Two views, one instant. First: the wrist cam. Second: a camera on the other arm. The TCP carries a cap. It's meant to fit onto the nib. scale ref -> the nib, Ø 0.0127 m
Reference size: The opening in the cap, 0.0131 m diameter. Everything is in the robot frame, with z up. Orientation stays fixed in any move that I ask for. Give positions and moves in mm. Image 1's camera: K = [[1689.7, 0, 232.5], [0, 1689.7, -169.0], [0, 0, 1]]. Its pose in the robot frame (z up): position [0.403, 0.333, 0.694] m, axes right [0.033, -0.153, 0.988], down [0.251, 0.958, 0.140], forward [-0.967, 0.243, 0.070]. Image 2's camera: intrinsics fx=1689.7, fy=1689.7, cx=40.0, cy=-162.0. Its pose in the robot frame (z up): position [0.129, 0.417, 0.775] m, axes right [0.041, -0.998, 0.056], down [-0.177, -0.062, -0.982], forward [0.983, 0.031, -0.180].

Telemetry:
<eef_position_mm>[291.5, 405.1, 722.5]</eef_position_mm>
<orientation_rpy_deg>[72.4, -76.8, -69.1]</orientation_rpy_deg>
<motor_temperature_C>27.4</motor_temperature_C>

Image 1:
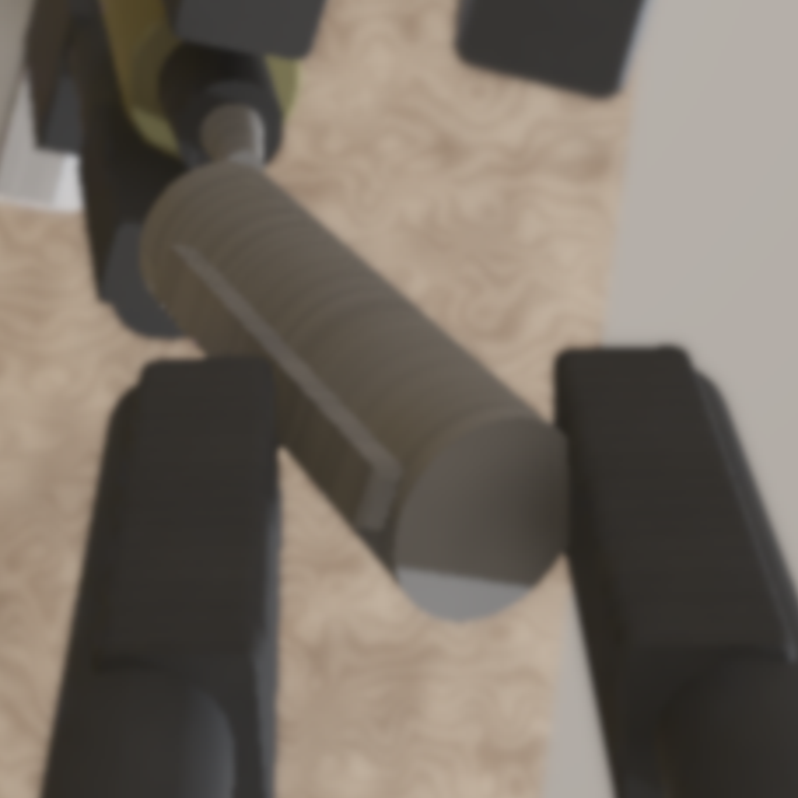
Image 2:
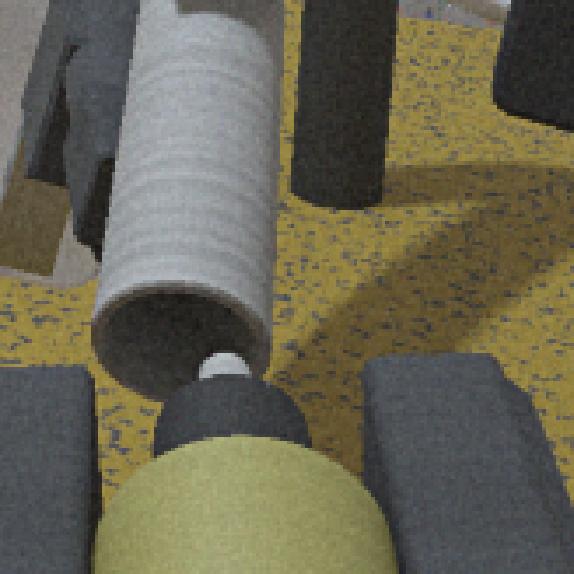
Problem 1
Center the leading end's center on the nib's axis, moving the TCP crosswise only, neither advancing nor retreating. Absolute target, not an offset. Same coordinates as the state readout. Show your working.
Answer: Now at [291.5, 405.1, 722.5]
Move by [-0.5, -2.9, 3.8]
x: 291.5 - 0.5 = 291.0
y: 405.1 - 2.9 = 402.2
z: 722.5 + 3.8 = 726.3
Answer: [291.0, 402.2, 726.3]
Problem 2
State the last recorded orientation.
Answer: [72.4, -76.8, -69.1]
